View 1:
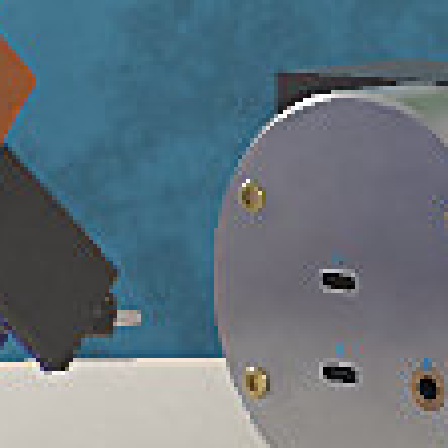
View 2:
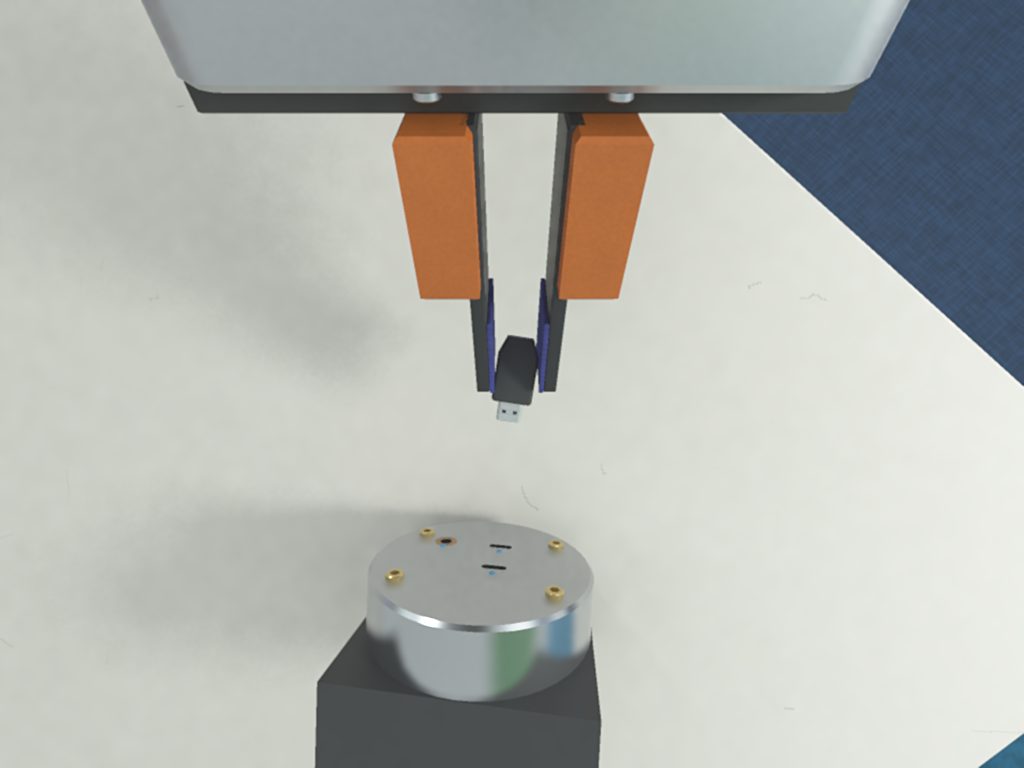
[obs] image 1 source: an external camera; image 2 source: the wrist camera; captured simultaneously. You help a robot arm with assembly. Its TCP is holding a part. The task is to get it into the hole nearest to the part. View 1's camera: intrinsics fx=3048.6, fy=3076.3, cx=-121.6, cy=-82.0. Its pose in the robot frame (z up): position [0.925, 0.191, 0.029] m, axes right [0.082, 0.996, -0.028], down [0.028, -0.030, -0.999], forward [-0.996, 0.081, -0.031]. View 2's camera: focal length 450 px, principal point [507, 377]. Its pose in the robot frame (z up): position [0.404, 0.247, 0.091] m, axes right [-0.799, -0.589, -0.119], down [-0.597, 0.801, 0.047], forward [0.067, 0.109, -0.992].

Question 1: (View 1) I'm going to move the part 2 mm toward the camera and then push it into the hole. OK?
No. Swing the part's back end 10.4° down in the image and 5.1° toward the camera, pivoting on its tip. Twist it 7.3° clockwise, as seen from its back end. Then make that move, and push it straight in.
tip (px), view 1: [127, 317]
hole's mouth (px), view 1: [338, 281]
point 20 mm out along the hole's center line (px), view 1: [260, 294]
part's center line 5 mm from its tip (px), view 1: [104, 316]
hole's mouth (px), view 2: [494, 567]
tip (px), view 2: [507, 420]
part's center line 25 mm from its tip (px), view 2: [519, 347]
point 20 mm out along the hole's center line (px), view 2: [496, 509]
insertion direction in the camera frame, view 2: [-0.05, 1.00, 0.05]
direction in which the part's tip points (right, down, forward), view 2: [-0.15, 0.96, 0.22]
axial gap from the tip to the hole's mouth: 50 mm
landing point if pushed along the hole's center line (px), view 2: [501, 567]
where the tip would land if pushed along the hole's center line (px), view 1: [329, 284]
